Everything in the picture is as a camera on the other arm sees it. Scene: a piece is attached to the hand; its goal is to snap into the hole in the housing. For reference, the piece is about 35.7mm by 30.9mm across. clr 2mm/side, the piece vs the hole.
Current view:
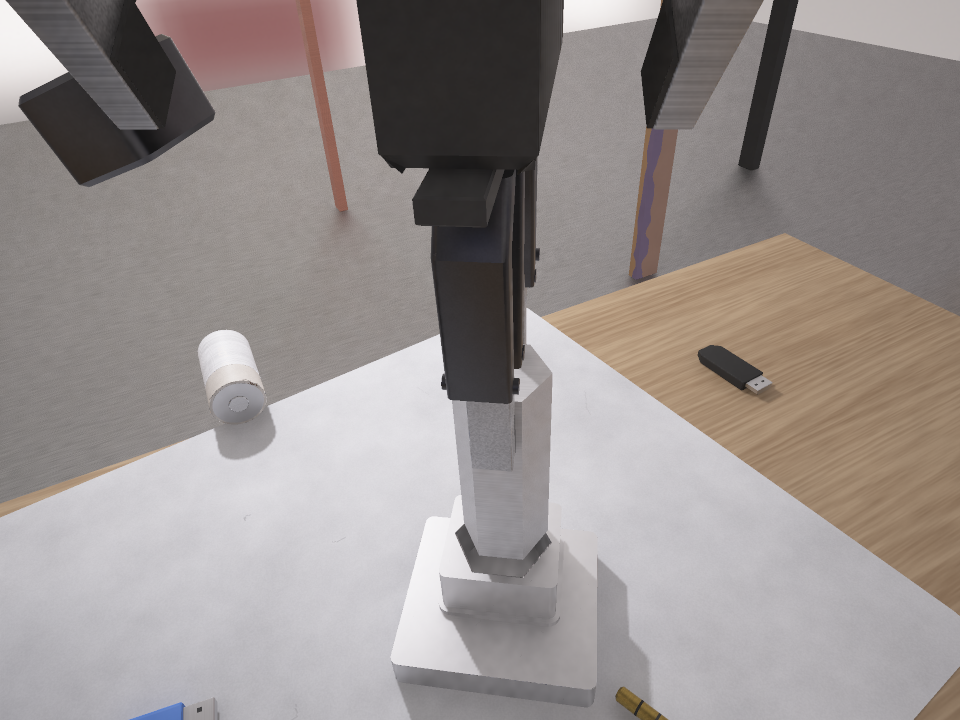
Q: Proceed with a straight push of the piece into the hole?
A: Yes. It's lined up and straight, so slide it straight in.
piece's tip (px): (505, 526)
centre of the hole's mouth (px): (502, 538)
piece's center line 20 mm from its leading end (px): (504, 495)
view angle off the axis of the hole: 36°
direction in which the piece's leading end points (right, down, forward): [0.05, 0.79, 0.61]
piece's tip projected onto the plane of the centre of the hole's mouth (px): (505, 536)
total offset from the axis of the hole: 2 mm
